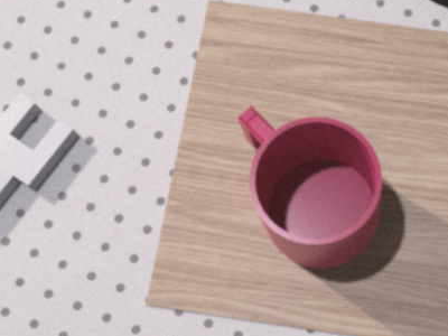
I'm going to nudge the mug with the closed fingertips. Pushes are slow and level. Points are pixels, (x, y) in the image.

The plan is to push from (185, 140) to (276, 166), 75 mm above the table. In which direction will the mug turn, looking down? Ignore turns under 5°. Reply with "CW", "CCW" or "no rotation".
no rotation
